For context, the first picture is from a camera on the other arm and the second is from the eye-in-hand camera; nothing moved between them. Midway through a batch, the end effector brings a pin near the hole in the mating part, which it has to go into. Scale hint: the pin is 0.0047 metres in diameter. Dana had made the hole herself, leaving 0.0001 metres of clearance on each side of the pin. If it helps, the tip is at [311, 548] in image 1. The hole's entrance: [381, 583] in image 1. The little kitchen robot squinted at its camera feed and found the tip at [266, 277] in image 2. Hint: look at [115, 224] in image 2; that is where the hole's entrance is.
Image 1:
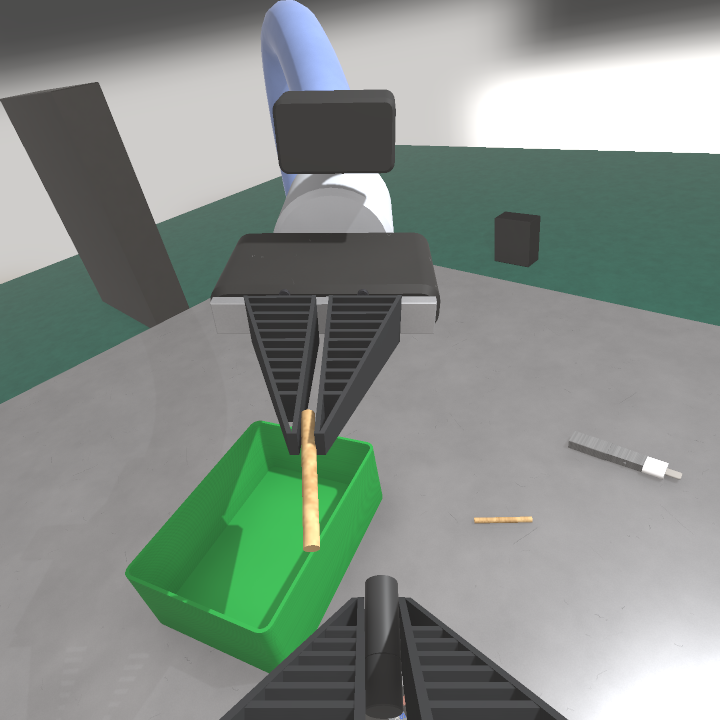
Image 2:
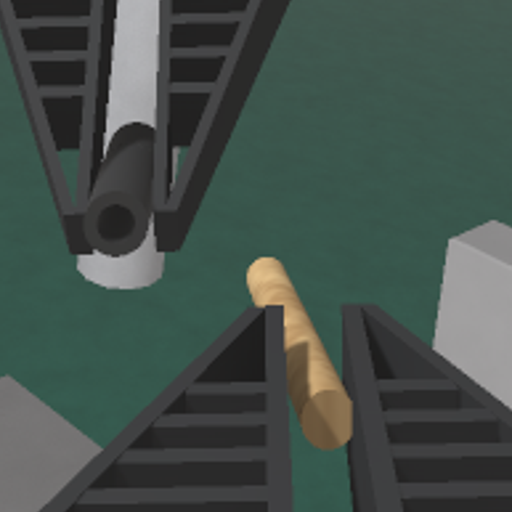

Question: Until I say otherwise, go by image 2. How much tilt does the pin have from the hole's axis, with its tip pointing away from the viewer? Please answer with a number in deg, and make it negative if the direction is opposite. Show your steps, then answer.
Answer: Tip at [266, 277]
30 mm back along its center line: [301, 357]
If it were straight, that would be at [268, 413]
The difference has a component of 56.2 px toward the viewer
At about 10.48 px/mm, that's 56.2 / 10.48 = 5.4 mm
Its tail end leans asin(5.4 / 30) = 10° that way, so its tip points away from the viewer
Final answer: +10
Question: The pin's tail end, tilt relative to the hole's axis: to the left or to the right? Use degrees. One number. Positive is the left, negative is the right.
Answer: -5
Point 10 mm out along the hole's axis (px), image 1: [380, 547]
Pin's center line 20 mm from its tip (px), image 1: [309, 483]
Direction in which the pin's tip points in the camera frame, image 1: [0.10, 0.74, -0.67]
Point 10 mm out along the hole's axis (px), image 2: [106, 256]
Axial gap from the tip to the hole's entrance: 11.1 mm
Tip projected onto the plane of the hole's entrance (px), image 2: [265, 240]
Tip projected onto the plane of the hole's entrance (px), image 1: [307, 587]
